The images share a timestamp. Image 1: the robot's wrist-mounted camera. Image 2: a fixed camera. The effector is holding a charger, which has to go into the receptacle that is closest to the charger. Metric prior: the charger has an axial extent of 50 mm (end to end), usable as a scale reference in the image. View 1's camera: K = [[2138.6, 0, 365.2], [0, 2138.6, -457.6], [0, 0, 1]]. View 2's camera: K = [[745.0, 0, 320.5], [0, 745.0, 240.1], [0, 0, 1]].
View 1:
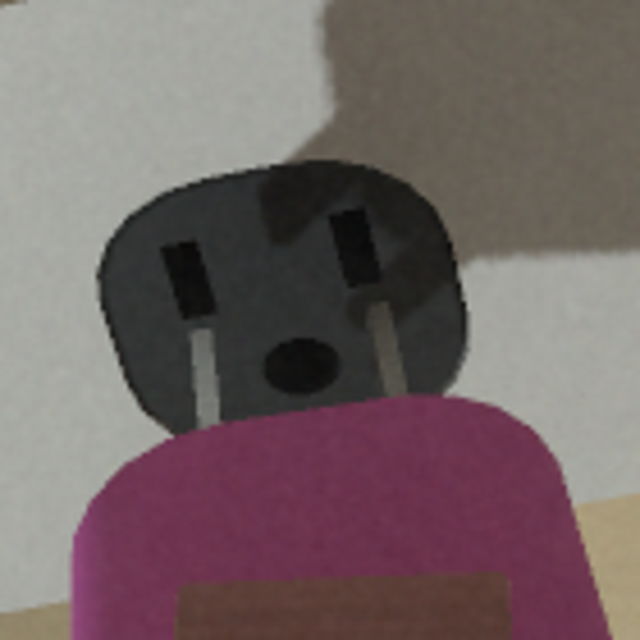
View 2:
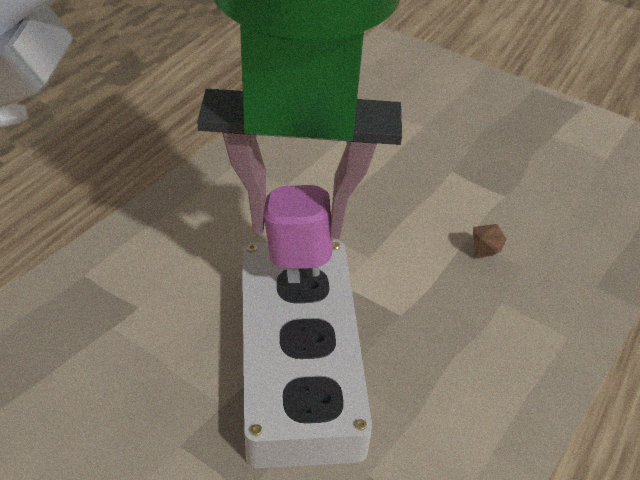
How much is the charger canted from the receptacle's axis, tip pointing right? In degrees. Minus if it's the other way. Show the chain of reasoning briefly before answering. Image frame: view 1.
Tip at (298, 405)
10 mm back along its center line: (313, 509)
If it were straight, that would be at (303, 522)
The difference has a component of 10.8 px right
At about 14.63 px/mm, that's 10.8 / 14.63 = 0.7 mm
Its rear end leans asin(0.7 / 10) = 4° that way, so its tip points left
So: -4

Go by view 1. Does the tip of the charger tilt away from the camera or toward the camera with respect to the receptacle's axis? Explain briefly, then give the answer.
Tip at (298, 405)
10 mm back along its center line: (313, 509)
If it were straight, that would be at (303, 522)
The difference has a component of 11.9 px toward the camera
At about 10.09 px/mm, that's 11.9 / 10.09 = 1.2 mm
Its rear end leans asin(1.2 / 10) = 7° that way, so its tip points away from the camera
So: away

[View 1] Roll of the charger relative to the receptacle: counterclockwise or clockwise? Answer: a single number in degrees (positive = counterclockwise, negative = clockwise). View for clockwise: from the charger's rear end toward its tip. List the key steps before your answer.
Across its tip, its midline runs from (200, 420) to (394, 390)
Matched to the receptacle, that would run from (202, 430) to (392, 380)
So it's rolled about 8° clockwise
So: -8

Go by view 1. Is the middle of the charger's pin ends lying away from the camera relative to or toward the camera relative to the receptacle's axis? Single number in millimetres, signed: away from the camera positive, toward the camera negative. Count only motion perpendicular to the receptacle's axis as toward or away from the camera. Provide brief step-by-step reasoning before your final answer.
View 1: tip at (298, 405), receptacle at (286, 313)
View 2: tip at (304, 274), receptacle at (302, 284)
Let g be the gap along the axis, d the offset away from view 1's camera, and s the offset to the right in view 1
s ≈ 0.6 mm
In view 1 it looks 6.4 mm out along the axis: 0.72 g + 0.69 d = 6.4
In view 2 it looks 0.8 mm across the axis (right is positive): 1.0 d + 0.08 s = 0.8
Solving: g = 8.2 mm, d = 0.8 mm
So: 0.8
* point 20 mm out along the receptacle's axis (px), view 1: (296, 540)
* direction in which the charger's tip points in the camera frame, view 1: [-0.14, -0.33, 0.93]
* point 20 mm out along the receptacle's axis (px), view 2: (303, 259)
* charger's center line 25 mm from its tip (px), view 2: (300, 239)
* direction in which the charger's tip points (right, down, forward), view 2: [0.07, 0.77, 0.63]
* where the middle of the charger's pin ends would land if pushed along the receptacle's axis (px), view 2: (304, 284)
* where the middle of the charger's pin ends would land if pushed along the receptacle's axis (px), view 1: (294, 319)
